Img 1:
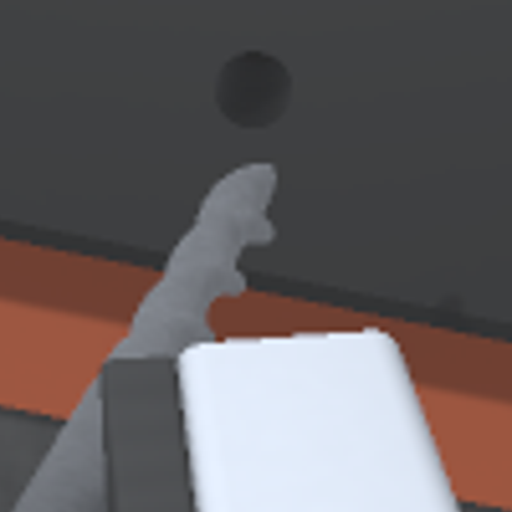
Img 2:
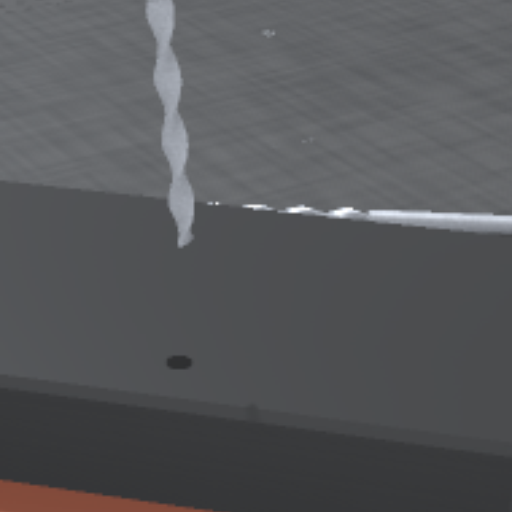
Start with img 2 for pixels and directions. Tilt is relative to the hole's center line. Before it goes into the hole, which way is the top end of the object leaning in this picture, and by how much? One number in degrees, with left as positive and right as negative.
7°
